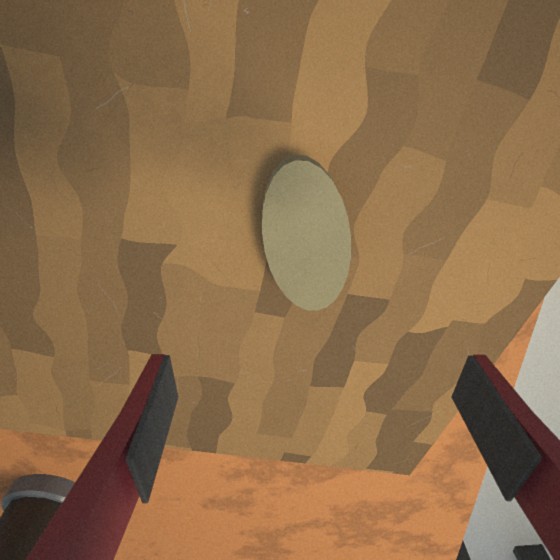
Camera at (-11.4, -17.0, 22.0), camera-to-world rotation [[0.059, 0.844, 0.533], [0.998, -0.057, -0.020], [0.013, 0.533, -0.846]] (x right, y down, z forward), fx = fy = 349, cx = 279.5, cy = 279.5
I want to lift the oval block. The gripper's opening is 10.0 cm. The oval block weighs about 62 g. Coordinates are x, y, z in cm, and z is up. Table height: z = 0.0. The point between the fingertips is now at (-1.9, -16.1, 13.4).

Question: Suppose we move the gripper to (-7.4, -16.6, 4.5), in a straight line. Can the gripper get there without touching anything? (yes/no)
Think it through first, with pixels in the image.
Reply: Path of the gripper's tip: (317, 376) to (286, 156)
Height above the table: 13.4 cm to 4.5 cm
Nothing is in the way.
Answer: yes
